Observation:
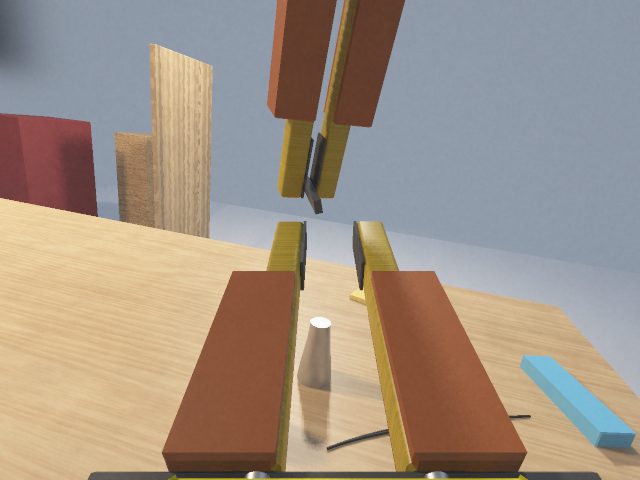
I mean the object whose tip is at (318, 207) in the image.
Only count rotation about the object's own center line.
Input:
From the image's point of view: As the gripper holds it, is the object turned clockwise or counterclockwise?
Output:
Counterclockwise
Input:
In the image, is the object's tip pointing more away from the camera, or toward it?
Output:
Toward
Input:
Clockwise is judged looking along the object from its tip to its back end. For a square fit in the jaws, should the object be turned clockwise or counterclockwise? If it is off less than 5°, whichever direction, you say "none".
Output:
Clockwise
